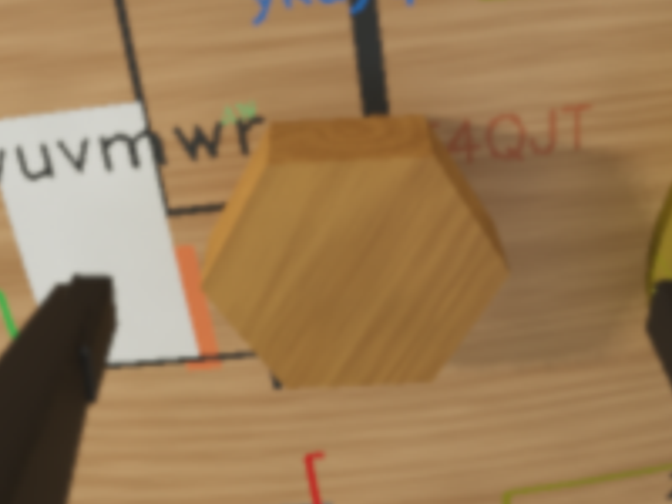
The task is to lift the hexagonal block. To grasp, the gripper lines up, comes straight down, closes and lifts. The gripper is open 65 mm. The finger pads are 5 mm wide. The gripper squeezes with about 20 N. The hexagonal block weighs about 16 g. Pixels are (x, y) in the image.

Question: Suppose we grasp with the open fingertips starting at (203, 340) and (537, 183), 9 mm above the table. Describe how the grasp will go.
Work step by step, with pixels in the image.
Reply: Way in: clear.
The fingers overlap it by 7 mm from their tips.
Width at the pads: 44 mm
Once gripped, the pads press on it head-on.
Weight: about 16 g
Center of mass: (353, 256), 3 mm horizontally from the middle of where it's gripped
The pads can hold that.
Answer: It's held firmly, and lifts cleanly.
